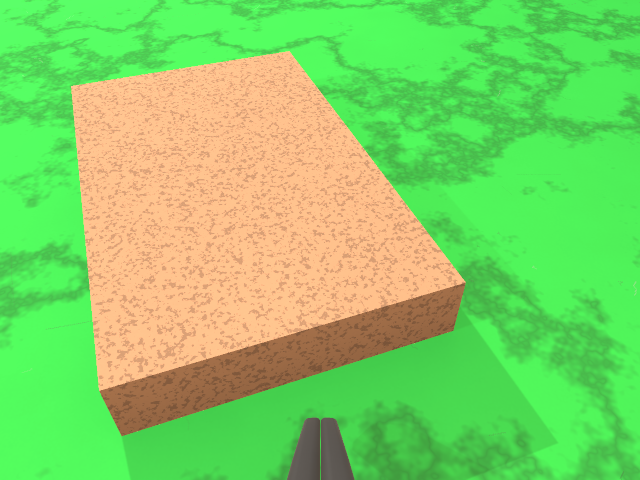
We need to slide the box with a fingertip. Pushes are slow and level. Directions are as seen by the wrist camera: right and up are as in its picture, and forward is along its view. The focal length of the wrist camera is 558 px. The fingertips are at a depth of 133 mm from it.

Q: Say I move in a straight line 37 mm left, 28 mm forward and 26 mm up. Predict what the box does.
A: It slides, and turns clockwise by about 10° (seen from above).

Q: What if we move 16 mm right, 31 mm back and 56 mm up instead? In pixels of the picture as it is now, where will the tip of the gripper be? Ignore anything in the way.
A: [410, 184]

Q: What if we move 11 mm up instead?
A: [320, 382]

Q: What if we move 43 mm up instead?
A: [318, 248]
